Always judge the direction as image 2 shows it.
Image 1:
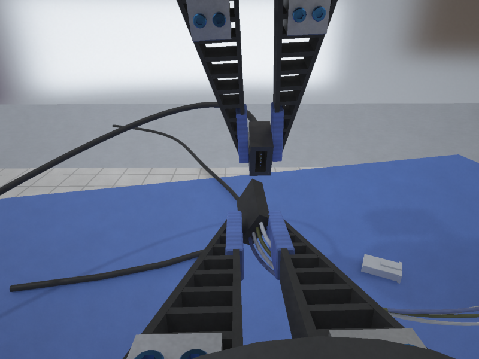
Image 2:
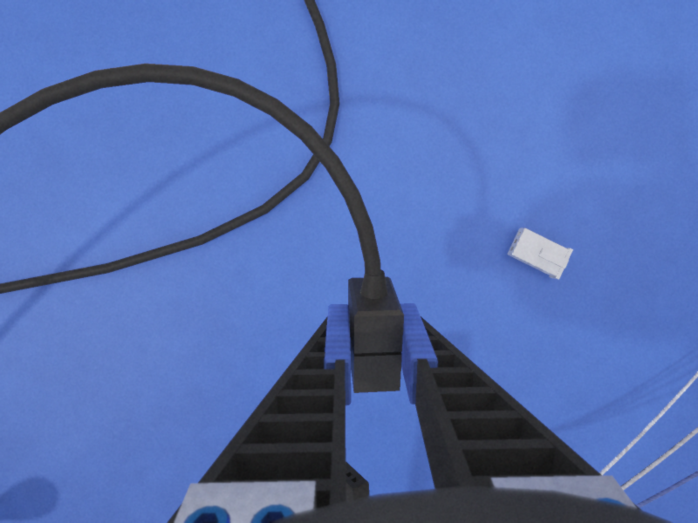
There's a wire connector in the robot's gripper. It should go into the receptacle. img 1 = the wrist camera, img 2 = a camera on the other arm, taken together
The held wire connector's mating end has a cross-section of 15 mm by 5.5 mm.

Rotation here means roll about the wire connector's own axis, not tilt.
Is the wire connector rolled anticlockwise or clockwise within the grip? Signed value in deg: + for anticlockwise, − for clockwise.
29

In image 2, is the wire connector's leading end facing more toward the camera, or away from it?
Toward
